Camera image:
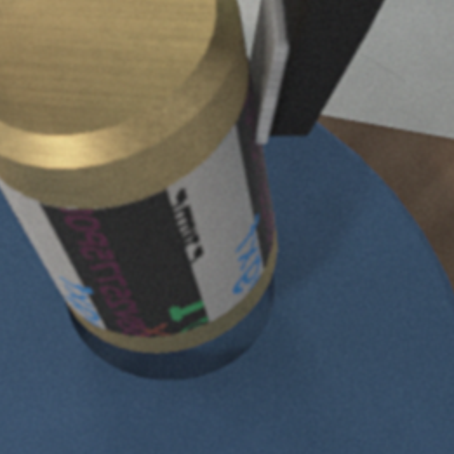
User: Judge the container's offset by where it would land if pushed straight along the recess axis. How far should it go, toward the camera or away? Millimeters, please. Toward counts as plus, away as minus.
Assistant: -2.4 mm
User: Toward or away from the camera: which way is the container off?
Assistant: Toward the camera
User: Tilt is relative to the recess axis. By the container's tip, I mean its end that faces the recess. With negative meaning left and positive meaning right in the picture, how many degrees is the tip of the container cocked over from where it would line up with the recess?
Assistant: 10.1°
